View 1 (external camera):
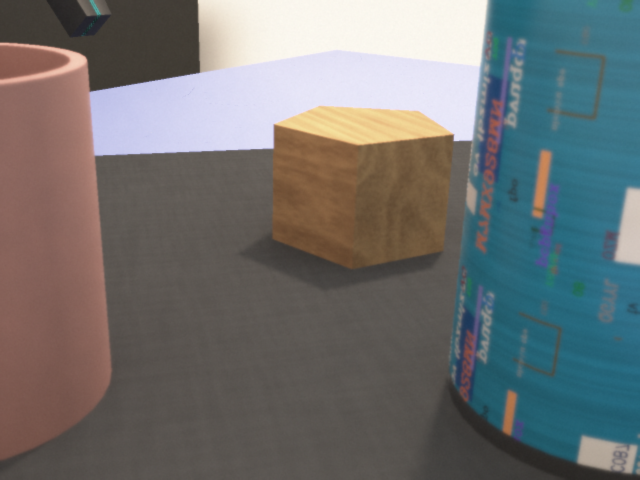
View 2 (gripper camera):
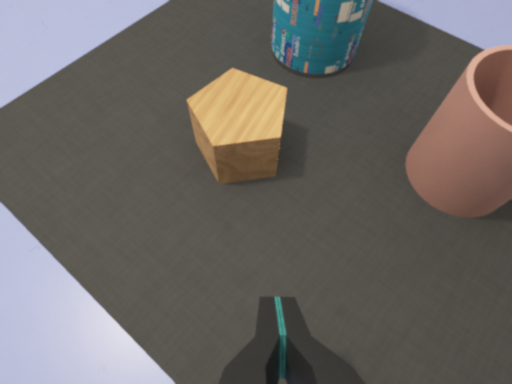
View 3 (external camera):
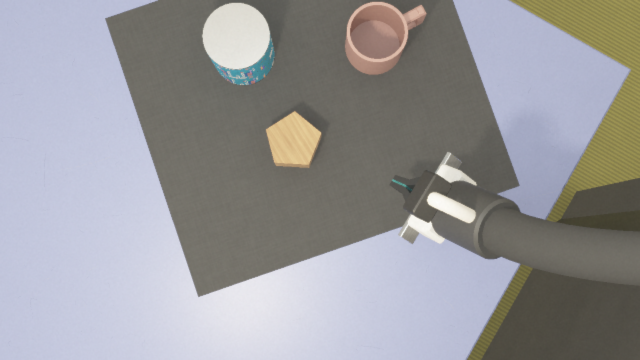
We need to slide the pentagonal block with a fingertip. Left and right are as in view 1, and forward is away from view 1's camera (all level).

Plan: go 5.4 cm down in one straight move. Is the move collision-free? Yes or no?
Yes
